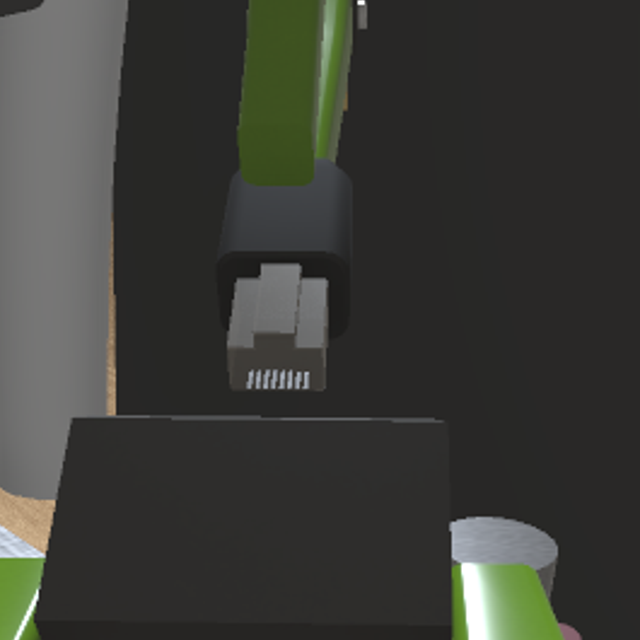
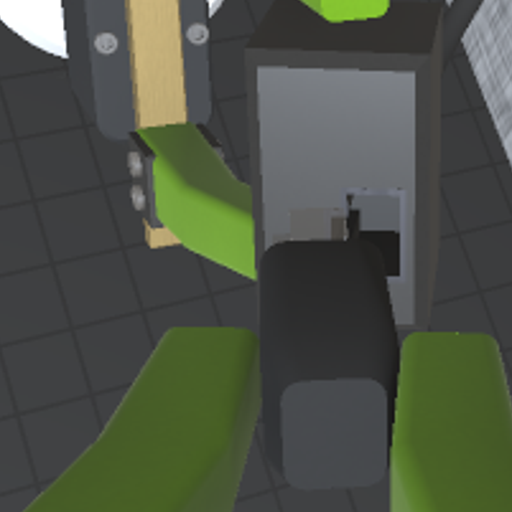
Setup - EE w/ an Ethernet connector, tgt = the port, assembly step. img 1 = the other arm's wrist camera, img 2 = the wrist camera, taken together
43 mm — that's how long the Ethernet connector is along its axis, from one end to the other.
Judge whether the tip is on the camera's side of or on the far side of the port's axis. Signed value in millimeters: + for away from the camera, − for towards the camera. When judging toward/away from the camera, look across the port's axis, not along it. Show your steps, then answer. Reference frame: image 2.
Image 2: tip at (317, 250), port at (373, 235)
Image 1: tip at (275, 370), port at (312, 498)
Let g be the gap along the axis, d the offset away from image 2's camera, and s the offset to the right in image 2
s ≈ -6.4 mm
In image 2 it looks 3.4 mm out along the axis: 0.43 g + 0.9 d + 0.04 s = 3.4
In image 1 it looks 15.4 mm out along the axis: 0.81 g + 0.19 d - 0.56 s = 15.4
Solving: g = 15.4 mm, d = -3.3 mm
=> -3.3
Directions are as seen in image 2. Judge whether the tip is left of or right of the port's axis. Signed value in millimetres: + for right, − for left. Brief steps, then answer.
Tip at (317, 250), port at (373, 235)
Gap along the axis ≈ 15.4 mm
Pushed straight in, it lands at (333, 201)
Its miss has a component of 47.8 px left
Scale that way ≈ 7.47 px/mm
Offset = 47.8 / 7.47 = 6.4 mm
=> -6.4
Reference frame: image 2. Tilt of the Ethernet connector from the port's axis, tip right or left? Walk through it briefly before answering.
Tip at (317, 250)
30 mm back along its center line: (328, 370)
If it were straight, that would be at (278, 371)
The difference has a component of 48.3 px right
At about 9.61 px/mm, that's 48.3 / 9.61 = 5.0 mm
Its tail end leans asin(5.0 / 30) = 10° that way, so its tip points left
=> left
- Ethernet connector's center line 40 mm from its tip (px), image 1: (293, 198)
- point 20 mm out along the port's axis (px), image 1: (318, 371)
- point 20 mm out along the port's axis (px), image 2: (357, 303)
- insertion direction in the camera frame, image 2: [0.03, -0.44, 0.90]
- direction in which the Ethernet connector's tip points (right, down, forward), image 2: [-0.14, -0.44, 0.89]
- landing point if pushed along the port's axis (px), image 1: (268, 470)
